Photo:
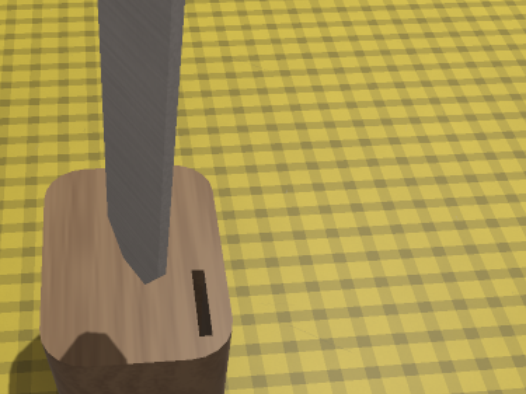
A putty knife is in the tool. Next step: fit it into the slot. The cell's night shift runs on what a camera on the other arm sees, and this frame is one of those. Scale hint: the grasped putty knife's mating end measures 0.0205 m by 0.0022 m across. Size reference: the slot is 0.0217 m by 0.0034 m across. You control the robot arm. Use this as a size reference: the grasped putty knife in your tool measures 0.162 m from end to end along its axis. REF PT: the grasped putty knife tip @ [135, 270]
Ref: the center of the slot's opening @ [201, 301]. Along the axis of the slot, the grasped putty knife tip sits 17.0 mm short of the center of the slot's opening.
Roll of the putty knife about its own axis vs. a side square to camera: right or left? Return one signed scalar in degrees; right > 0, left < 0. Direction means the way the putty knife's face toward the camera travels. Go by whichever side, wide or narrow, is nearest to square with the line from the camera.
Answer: +32
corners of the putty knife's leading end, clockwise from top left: [123, 257], [127, 255], [148, 282], [144, 284]
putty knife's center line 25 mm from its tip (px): [136, 179]
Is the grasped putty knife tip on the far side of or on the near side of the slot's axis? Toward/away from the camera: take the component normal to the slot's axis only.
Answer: near side
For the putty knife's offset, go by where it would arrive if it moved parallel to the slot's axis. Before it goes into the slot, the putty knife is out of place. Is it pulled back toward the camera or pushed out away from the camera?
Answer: Pulled back
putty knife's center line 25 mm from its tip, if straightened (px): [127, 179]
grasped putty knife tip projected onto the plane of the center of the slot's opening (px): [140, 317]
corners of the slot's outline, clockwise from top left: [191, 270], [204, 269], [212, 335], [199, 336]
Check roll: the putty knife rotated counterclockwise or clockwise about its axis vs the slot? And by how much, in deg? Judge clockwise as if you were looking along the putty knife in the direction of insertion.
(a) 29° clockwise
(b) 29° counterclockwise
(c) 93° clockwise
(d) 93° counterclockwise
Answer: b
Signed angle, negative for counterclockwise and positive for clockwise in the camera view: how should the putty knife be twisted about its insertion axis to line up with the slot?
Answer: 29°
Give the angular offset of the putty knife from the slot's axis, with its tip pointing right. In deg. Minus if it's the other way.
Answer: -4
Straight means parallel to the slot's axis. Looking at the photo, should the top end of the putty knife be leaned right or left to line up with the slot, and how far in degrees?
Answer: Left, 4°
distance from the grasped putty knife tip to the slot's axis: 1.64 cm
